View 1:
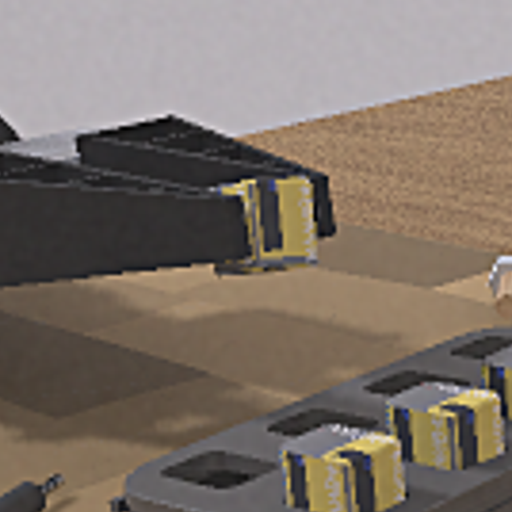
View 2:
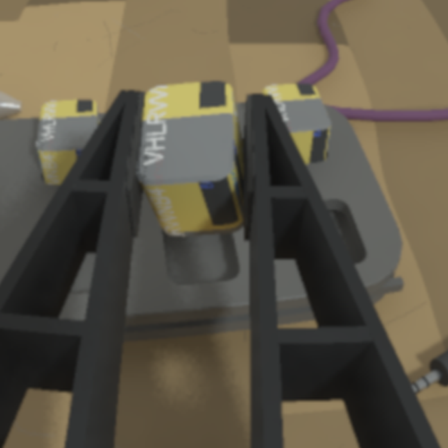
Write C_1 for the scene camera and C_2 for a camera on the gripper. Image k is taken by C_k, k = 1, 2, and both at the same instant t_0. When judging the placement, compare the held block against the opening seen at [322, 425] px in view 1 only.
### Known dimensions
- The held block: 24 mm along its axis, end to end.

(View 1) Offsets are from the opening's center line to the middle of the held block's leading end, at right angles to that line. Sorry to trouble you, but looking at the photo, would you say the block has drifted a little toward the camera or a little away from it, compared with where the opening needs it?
away
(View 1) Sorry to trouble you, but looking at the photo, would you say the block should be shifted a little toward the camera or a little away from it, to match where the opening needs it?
toward
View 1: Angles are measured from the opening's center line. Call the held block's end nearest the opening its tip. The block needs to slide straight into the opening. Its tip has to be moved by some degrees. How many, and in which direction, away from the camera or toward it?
16 degrees, away from the camera.
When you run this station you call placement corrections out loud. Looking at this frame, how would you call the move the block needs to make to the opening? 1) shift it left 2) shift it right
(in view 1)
2
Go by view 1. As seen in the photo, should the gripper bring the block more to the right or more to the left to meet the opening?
It should bring it more to the right.
